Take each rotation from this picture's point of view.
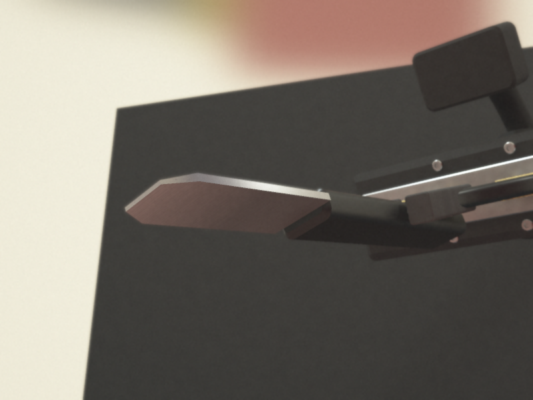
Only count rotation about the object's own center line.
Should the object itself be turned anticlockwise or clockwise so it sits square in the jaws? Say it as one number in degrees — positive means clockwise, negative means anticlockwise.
+16
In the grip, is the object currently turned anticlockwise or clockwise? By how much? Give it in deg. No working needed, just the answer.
Anticlockwise, 16°
